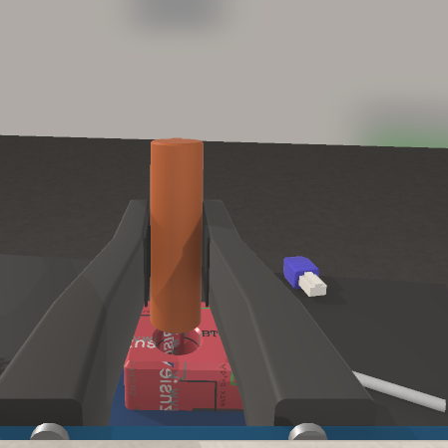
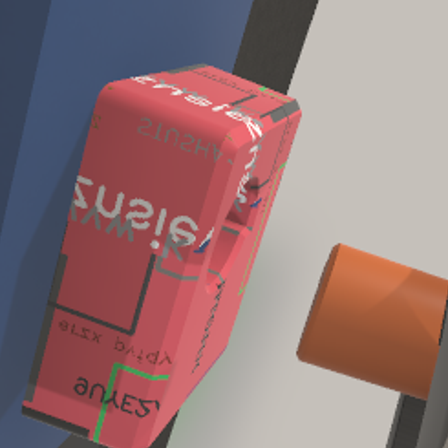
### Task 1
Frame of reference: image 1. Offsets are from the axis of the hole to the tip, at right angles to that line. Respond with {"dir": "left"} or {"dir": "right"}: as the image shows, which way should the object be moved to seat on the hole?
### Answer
{"dir": "right"}
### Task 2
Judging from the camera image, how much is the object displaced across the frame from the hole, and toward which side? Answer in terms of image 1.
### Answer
0.8 mm toward the left
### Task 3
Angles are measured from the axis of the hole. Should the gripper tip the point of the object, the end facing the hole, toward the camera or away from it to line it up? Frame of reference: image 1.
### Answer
Away from it
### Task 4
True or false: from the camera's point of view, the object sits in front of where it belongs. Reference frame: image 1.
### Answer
True
